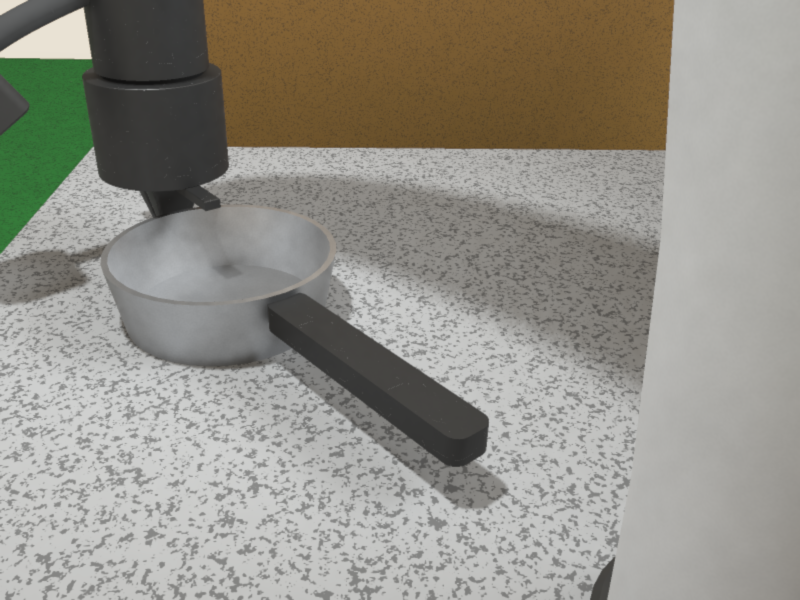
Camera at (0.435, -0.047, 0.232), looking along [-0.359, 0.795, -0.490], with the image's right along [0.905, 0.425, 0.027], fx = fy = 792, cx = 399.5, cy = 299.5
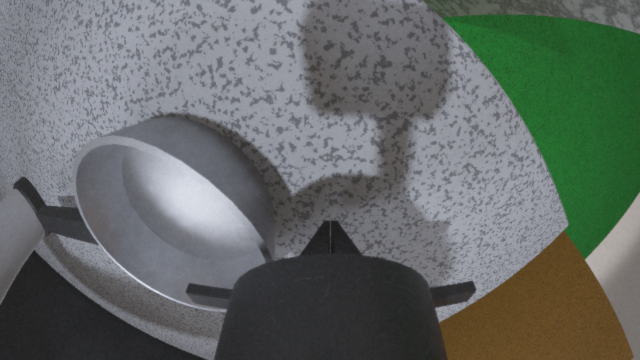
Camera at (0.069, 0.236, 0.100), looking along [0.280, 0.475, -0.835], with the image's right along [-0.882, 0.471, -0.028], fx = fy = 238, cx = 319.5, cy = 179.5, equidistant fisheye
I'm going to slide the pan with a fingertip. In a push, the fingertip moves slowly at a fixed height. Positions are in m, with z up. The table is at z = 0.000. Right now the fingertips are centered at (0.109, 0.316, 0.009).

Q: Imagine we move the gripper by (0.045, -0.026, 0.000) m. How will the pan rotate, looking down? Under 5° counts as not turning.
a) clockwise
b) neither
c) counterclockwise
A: b

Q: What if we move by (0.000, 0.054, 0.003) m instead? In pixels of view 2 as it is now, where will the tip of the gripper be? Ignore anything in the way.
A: (366, 278)
